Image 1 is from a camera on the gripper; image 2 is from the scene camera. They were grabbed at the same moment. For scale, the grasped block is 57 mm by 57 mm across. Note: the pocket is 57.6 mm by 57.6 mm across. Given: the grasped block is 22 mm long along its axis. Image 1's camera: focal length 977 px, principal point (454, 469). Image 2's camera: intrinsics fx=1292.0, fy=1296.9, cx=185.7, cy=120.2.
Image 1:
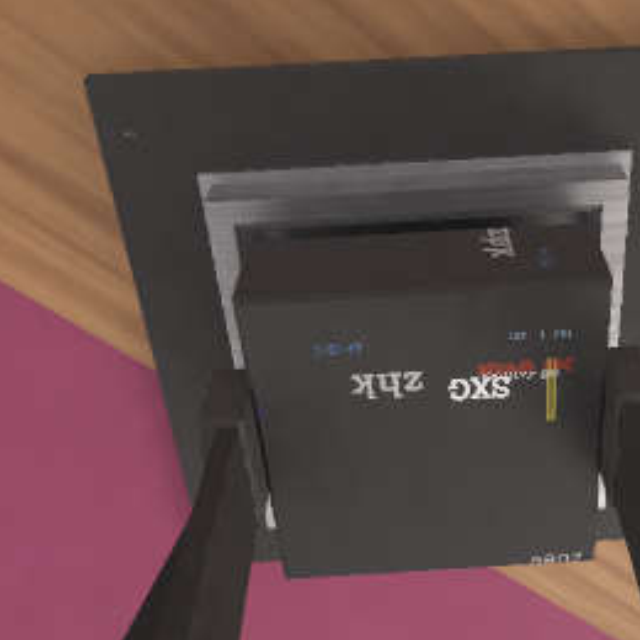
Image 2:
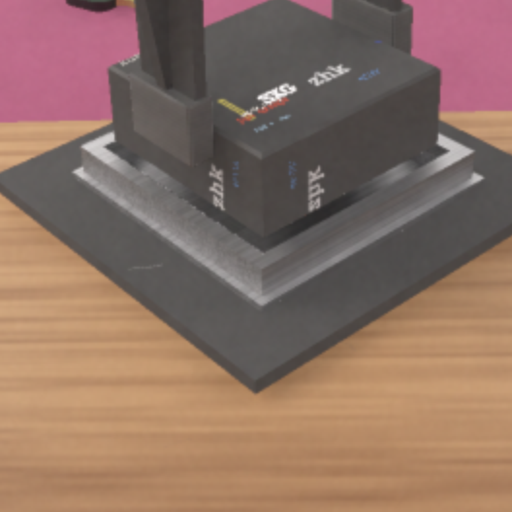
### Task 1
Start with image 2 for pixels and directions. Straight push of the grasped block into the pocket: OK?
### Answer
Yes. It's lined up and straight, so push it straight in.
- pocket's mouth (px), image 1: (428, 373)
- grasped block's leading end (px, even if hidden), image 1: (428, 376)
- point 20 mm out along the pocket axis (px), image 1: (432, 434)
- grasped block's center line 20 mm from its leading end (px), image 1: (432, 438)
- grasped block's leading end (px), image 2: (273, 144)
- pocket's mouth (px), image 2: (273, 148)
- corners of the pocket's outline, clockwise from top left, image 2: (113, 146), (281, 70), (439, 150), (263, 246)
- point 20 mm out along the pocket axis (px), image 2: (272, 78)
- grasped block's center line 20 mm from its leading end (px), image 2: (271, 74)
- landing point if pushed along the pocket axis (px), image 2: (273, 148)
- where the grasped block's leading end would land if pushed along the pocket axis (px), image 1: (428, 373)
